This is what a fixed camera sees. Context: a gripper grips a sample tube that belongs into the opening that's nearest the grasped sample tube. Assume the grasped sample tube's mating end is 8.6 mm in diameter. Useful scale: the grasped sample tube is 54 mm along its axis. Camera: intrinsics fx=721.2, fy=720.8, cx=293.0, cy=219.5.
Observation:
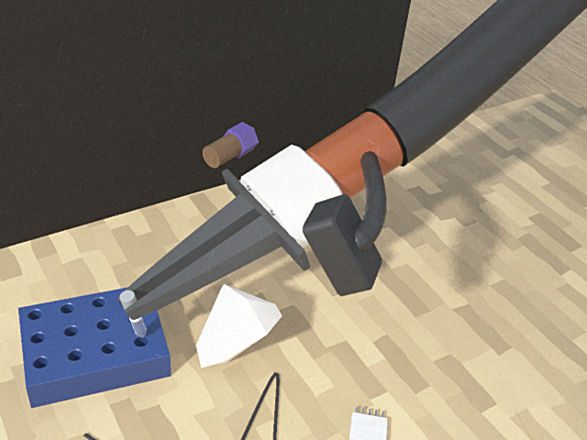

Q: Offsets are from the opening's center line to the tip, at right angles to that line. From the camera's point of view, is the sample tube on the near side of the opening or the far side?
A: The far side.
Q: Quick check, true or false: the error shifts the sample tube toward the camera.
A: False
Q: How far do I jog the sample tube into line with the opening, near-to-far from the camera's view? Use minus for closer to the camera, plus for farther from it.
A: -3.9 mm
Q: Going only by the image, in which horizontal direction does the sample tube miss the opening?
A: Rightward
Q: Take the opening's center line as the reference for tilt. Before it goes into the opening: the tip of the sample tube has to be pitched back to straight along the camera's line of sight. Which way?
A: Toward the lens
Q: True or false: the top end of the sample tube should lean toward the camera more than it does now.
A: False
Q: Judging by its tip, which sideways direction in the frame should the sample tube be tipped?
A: Left
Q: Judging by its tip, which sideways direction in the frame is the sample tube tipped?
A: Right
